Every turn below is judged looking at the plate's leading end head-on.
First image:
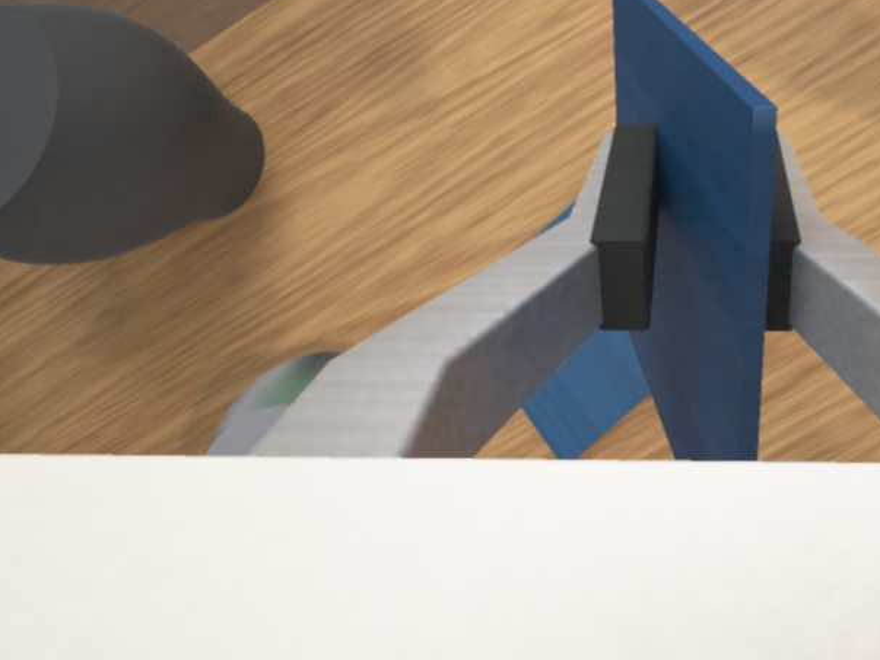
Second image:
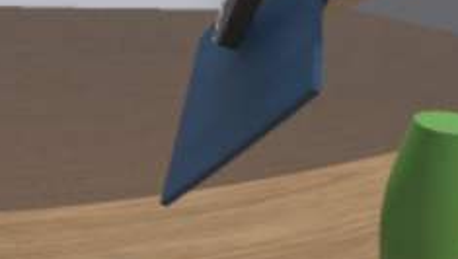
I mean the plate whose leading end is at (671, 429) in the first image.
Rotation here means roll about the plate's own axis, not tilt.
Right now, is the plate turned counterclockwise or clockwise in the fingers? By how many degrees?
Clockwise, 17 deg
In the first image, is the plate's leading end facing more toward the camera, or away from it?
Away
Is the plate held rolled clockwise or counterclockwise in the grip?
Clockwise
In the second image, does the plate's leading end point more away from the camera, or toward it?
Toward
